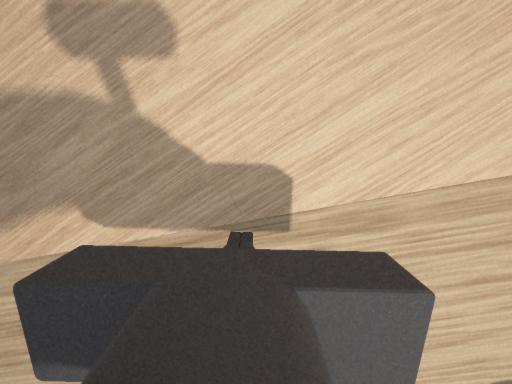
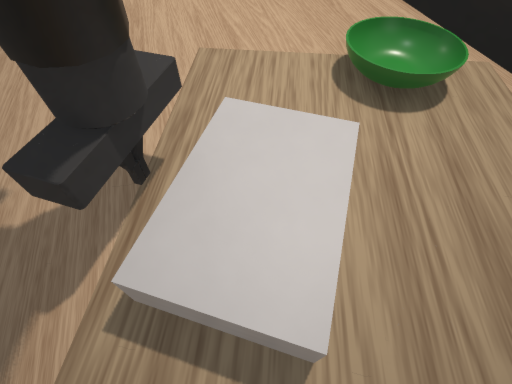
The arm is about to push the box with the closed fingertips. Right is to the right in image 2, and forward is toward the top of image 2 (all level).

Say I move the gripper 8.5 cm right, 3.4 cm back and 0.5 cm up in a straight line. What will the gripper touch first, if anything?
The box
